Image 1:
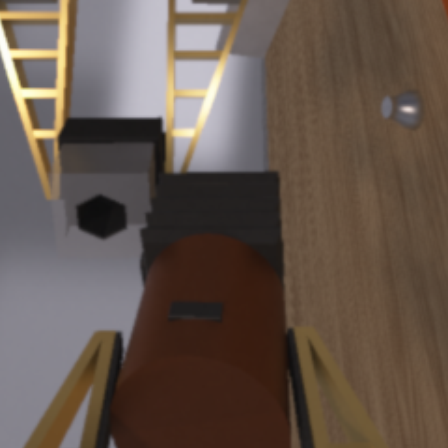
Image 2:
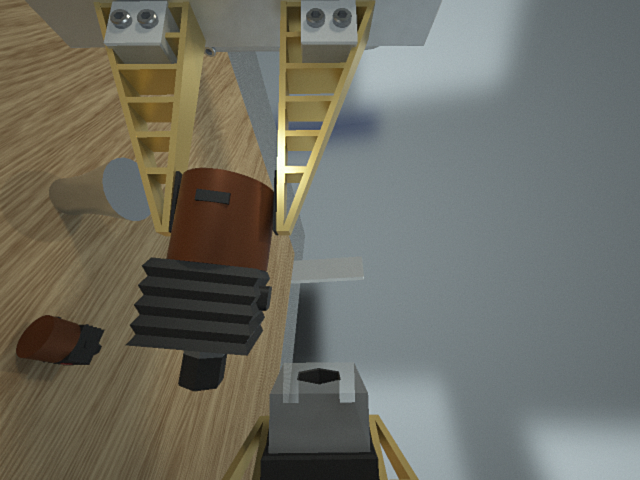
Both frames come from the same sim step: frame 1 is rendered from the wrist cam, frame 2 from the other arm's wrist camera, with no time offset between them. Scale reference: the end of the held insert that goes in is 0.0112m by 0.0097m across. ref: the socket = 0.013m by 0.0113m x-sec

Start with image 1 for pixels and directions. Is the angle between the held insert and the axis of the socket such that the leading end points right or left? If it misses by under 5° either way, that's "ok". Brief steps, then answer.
Leading end at (227, 193)
50 mm back along its center line: (201, 416)
If it were straight, that would be at (241, 420)
The difference has a component of 39.2 px left
At about 6.85 px/mm, that's 39.2 / 6.85 = 5.7 mm
Its rear end leans asin(5.7 / 50) = 7° that way, so its leading end points right
So: Right
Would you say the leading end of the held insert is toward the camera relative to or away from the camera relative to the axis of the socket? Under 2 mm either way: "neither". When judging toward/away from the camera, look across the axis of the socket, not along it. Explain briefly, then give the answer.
Image 1: leading end at (227, 193), socket at (101, 217)
Image 2: leading end at (201, 383), socket at (318, 375)
Let g be the gap along the axis, d the offset away from image 1's camera, and s the offset to the right in image 1
s ≈ 29.4 mm
In image 1 it looks -11.2 mm out along the axis: 0.67 g + 0.73 d - 0.12 s = -11.2
In image 2 it looks -1.5 mm out along the axis: 0.95 g + 0.3 d + 0.04 s = -1.5
Solving: g = 0.7 mm, d = -11.2 mm
So: Toward
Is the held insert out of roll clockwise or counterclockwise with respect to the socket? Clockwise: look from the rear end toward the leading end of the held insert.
Counterclockwise
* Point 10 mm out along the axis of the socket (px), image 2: (318, 339)
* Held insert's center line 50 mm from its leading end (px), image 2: (231, 199)
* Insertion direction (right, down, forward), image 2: [0.01, 0.99, -0.16]
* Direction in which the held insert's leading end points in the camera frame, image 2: [-0.11, 0.98, -0.15]
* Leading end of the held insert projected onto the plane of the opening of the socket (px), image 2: (201, 386)
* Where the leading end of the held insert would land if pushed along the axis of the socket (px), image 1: (227, 191)
